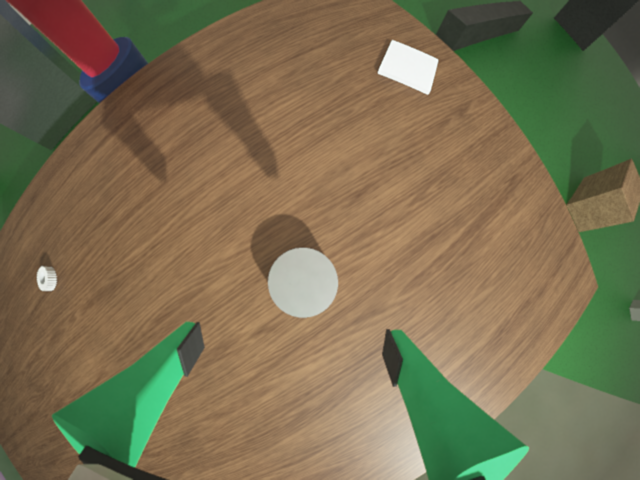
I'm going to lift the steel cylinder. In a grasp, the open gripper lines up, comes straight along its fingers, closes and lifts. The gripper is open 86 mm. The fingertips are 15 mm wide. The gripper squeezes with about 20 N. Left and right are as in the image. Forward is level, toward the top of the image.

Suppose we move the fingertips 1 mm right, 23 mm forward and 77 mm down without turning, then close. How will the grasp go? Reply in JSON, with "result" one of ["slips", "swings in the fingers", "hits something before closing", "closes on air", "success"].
{"result": "success"}

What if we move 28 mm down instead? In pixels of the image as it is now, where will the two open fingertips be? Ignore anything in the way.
[221, 324] and [371, 329]
